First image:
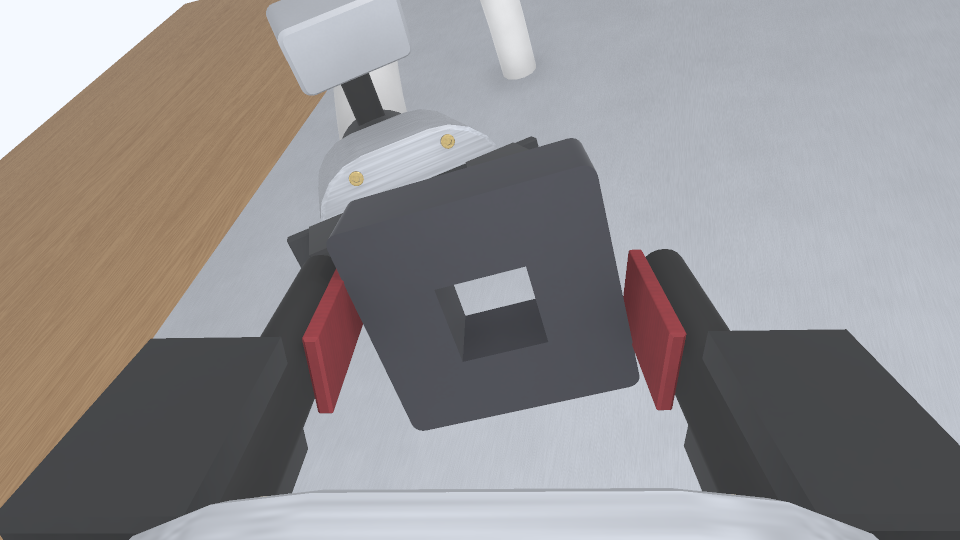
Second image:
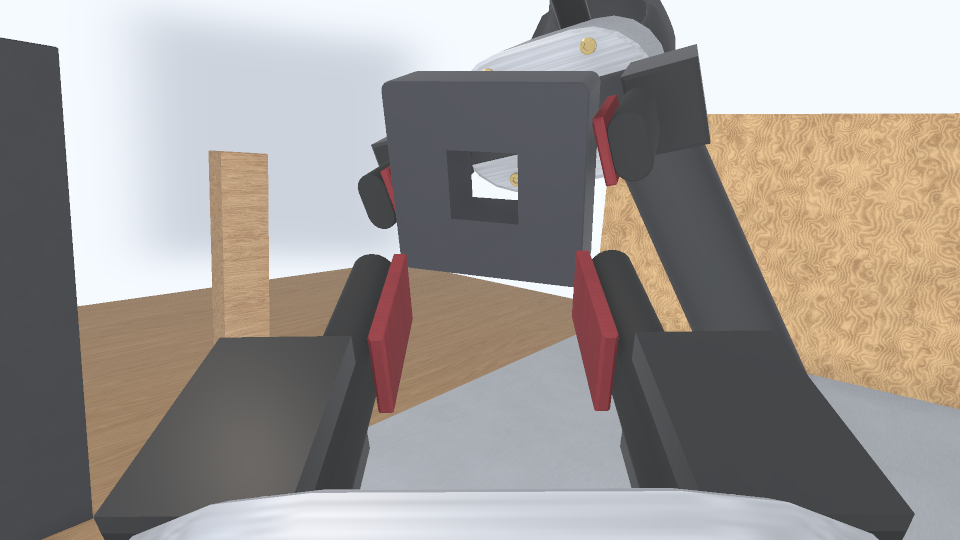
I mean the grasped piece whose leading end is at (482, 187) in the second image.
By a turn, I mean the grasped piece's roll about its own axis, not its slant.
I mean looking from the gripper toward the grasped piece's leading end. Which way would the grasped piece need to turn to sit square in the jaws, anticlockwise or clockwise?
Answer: Clockwise

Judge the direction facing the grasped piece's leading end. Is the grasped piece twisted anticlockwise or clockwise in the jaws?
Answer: Clockwise

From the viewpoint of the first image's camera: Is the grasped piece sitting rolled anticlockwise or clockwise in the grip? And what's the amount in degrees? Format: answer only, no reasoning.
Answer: Anticlockwise, 15°
